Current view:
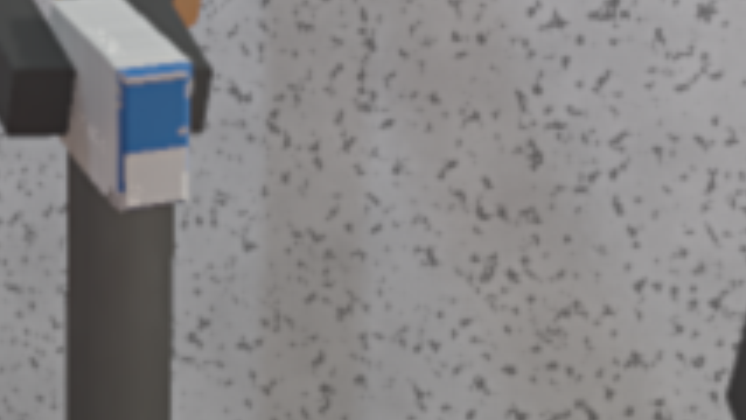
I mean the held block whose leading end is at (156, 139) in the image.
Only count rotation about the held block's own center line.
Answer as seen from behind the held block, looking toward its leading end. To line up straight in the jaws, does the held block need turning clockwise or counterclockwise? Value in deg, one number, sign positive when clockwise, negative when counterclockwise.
-6

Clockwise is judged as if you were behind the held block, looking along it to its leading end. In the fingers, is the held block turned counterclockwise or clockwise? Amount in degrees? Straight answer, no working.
Clockwise, 6 degrees
